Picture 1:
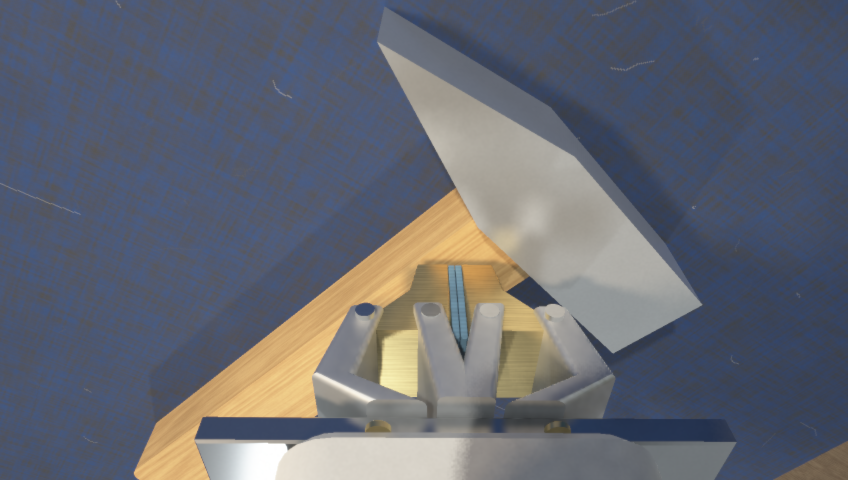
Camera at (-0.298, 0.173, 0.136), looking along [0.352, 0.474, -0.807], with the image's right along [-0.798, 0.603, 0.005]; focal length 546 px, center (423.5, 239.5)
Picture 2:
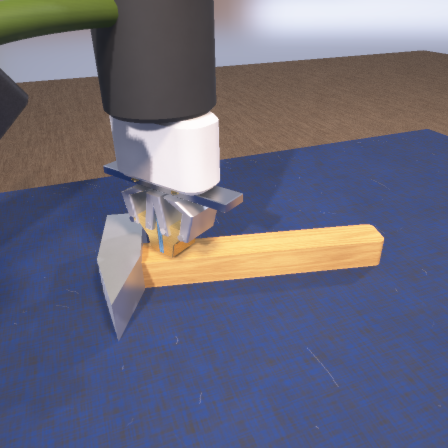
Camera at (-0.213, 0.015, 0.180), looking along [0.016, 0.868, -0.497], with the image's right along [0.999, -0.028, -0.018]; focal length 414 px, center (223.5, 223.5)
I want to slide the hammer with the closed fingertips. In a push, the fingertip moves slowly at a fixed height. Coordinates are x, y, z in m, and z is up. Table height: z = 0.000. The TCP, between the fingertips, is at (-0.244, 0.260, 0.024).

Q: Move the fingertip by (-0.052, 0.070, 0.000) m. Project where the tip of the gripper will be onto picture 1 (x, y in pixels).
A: (725, 358)

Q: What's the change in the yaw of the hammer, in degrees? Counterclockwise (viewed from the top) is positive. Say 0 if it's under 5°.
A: 17
